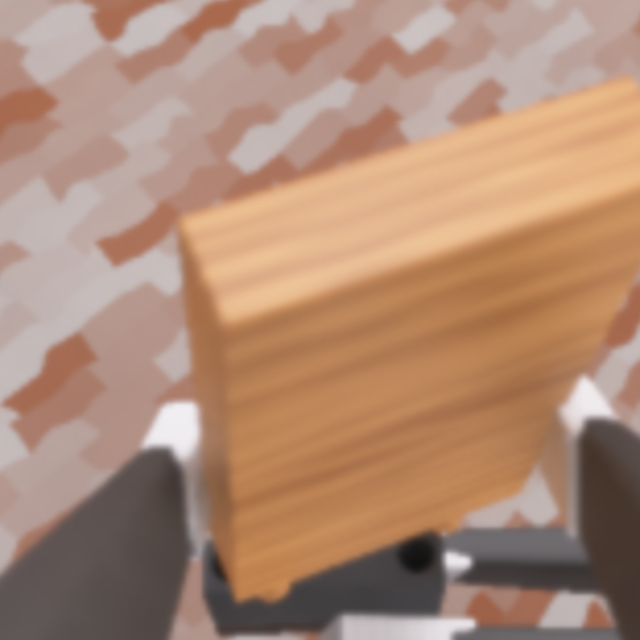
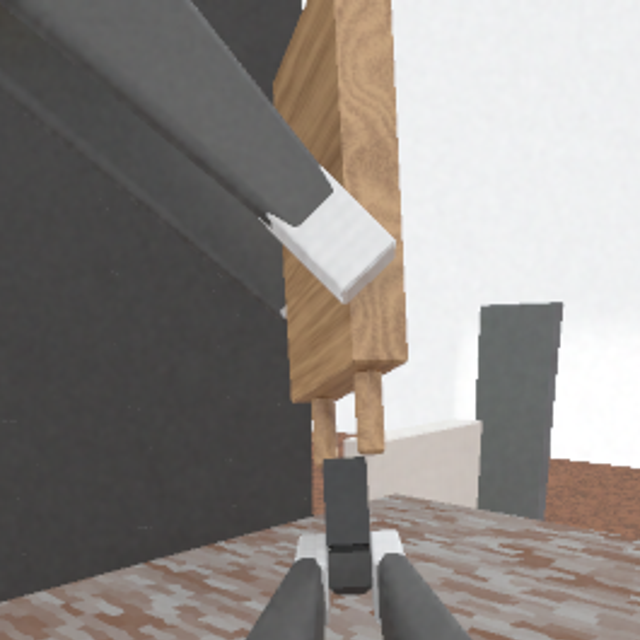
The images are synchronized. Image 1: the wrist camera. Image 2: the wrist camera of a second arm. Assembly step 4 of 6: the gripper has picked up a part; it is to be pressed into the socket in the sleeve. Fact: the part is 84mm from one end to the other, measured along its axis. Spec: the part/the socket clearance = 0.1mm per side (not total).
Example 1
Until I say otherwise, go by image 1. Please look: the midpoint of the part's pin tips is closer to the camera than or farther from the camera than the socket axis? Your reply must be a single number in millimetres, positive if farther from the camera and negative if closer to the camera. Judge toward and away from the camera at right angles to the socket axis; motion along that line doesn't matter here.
0.7
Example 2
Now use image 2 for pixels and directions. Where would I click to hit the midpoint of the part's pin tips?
(347, 461)
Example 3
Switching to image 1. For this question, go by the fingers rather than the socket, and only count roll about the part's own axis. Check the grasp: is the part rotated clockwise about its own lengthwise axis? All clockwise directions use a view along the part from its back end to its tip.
no
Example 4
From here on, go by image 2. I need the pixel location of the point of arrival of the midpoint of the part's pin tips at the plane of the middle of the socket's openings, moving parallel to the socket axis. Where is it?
(347, 466)
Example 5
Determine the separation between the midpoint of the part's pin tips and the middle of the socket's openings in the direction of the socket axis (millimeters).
1.2
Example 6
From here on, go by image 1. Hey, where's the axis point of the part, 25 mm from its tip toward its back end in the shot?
(372, 483)
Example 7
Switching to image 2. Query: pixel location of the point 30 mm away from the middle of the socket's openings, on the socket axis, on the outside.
(337, 326)
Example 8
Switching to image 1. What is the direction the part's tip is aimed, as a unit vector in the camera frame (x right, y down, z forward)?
[-0.05, 0.37, 0.93]
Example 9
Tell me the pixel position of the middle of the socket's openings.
(323, 559)
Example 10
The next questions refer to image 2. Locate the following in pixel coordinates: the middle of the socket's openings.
(344, 470)
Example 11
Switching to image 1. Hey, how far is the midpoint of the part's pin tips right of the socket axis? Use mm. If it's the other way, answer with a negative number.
4.8
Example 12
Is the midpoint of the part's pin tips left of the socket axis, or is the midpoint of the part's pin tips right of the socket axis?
right
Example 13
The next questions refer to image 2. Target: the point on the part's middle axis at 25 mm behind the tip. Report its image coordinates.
(340, 335)
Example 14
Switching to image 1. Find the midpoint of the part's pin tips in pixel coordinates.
(357, 550)
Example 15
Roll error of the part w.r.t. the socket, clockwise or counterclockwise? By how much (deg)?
20.1° counterclockwise
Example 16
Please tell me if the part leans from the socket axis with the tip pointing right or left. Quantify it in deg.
4.0° left
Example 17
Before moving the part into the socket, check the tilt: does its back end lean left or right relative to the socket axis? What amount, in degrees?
4.0° right
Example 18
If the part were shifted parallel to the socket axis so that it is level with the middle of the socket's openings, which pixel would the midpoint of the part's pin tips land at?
(357, 553)
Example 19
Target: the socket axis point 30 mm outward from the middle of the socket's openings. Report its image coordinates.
(317, 477)
